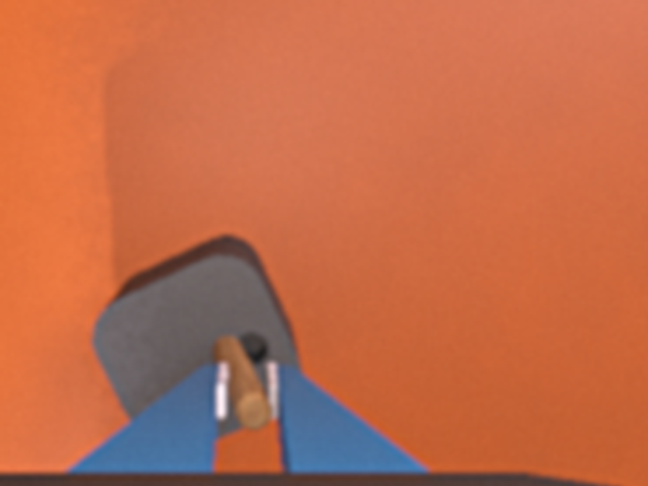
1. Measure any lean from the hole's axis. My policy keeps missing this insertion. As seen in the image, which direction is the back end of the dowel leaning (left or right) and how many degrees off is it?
Right, 8 degrees
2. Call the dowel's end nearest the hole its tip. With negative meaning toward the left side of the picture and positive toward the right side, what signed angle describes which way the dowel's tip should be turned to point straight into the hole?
+8°
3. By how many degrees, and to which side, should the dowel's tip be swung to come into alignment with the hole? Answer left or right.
8 degrees, right
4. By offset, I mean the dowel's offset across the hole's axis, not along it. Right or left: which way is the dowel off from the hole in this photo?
It's off to the left.
